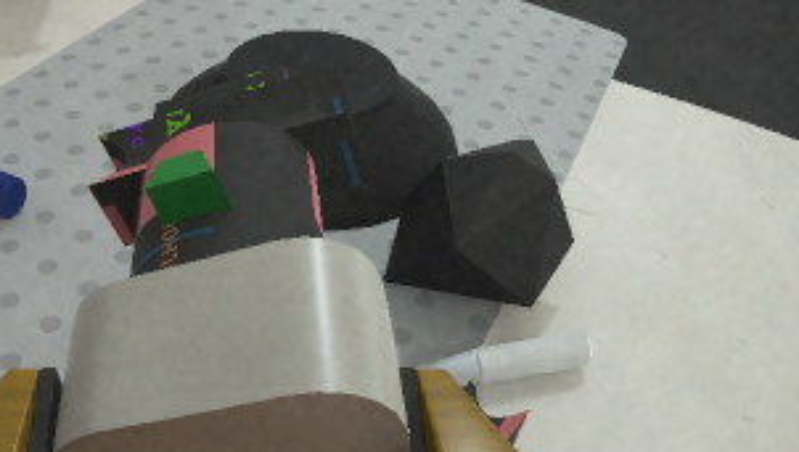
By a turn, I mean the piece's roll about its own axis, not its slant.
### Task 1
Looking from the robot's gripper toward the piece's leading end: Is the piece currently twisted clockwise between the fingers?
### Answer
No
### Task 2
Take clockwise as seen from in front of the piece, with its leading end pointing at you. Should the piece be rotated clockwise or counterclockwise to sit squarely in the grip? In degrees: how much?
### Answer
Counterclockwise, 20°
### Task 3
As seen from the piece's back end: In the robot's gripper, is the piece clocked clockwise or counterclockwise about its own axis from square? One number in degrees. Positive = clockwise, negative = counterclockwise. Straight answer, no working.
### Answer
-20
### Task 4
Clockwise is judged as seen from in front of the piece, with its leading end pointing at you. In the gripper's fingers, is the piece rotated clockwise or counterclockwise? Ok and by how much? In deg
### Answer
Clockwise, 20°
